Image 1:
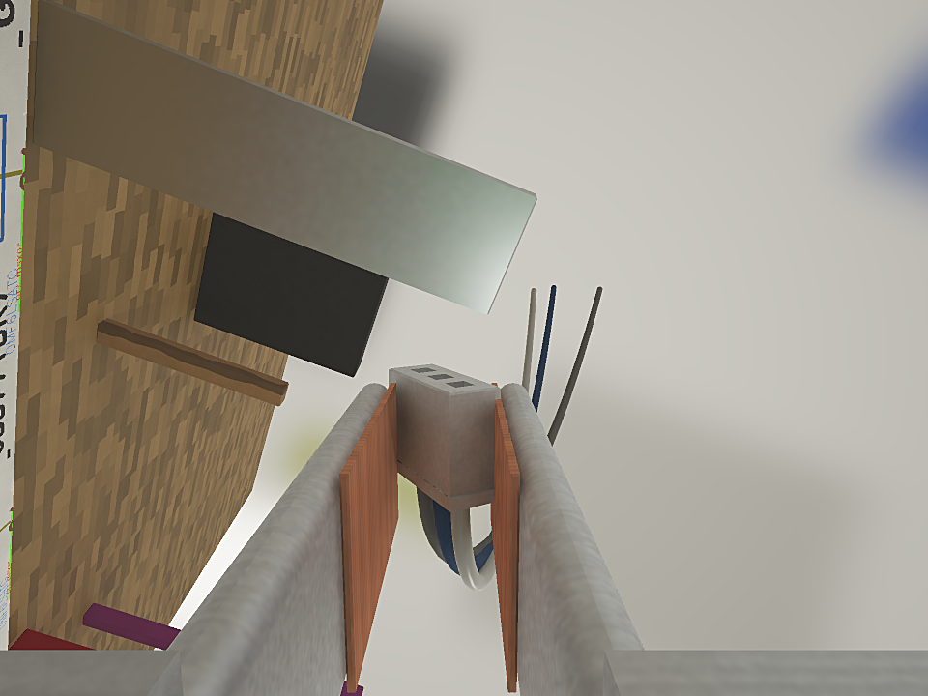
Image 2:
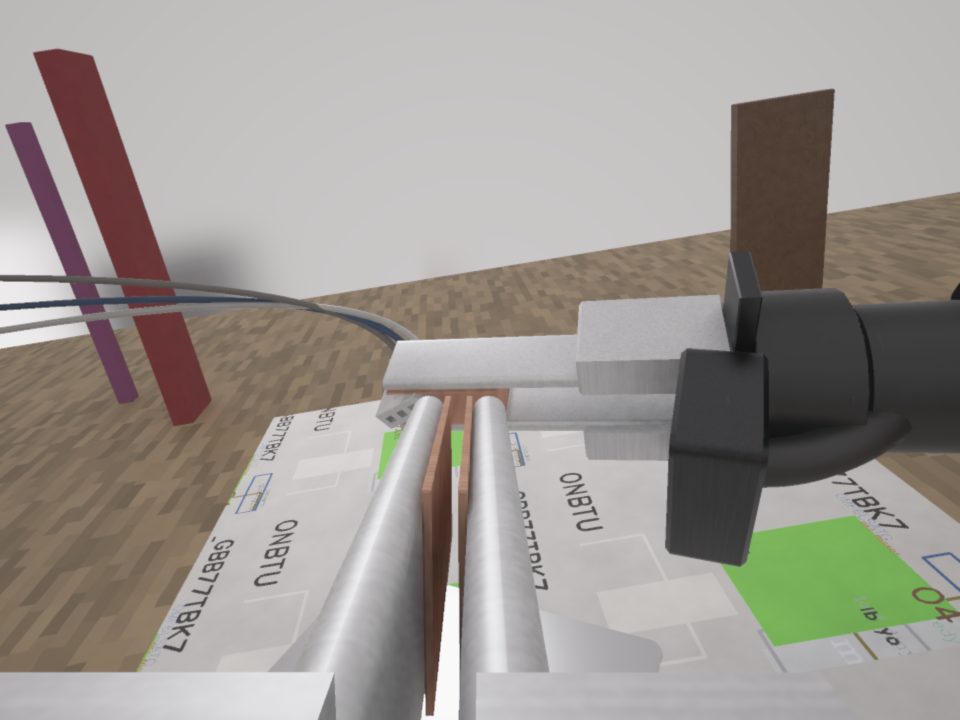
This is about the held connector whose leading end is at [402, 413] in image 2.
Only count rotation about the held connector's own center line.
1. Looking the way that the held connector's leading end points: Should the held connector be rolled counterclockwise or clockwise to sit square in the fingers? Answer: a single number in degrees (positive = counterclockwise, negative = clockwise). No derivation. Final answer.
31
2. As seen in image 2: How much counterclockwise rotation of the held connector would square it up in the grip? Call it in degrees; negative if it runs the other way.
-31
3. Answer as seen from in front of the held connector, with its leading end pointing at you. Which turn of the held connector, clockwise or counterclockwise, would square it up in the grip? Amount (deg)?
Clockwise, 31 deg
